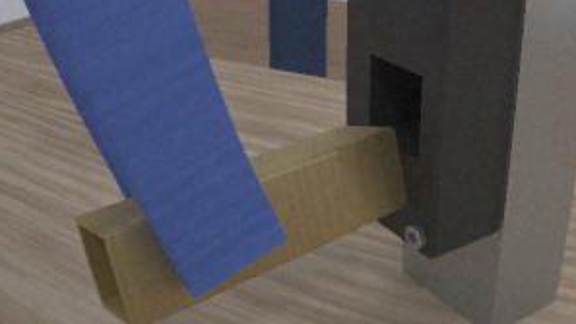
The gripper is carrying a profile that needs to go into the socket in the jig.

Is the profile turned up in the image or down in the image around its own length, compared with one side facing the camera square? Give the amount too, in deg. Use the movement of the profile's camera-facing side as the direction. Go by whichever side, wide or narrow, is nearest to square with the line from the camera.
down, 18 degrees
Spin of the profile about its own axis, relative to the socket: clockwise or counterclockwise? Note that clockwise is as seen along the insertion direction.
counterclockwise
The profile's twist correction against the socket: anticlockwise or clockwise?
The twist correction is clockwise.
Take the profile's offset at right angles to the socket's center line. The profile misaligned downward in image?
Yes
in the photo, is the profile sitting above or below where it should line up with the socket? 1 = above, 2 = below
2
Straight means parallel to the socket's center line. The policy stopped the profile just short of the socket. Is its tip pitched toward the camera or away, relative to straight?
Its tip is pitched away from the camera.
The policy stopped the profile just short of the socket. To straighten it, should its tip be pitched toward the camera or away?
Its tip should be pitched toward the camera.
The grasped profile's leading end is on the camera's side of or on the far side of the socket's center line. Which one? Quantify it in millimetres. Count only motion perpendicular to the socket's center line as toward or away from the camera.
far side, 12.4 mm
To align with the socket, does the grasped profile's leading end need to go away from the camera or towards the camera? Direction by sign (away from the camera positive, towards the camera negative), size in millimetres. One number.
-12.4
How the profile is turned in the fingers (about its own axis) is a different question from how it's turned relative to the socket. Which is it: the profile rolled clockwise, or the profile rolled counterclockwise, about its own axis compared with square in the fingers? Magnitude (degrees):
0 degrees
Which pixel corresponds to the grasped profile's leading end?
(373, 164)
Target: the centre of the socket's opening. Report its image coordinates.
(393, 105)
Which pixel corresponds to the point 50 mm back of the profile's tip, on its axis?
(200, 234)
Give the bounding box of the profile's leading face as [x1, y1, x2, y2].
[341, 125, 408, 206]
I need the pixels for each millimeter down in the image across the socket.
4.2
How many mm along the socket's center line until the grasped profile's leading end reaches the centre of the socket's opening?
2.0 mm
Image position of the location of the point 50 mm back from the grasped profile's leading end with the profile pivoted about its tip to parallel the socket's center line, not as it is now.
(184, 217)
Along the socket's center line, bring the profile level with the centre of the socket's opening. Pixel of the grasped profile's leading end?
(380, 163)
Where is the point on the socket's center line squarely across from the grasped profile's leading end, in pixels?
(386, 107)
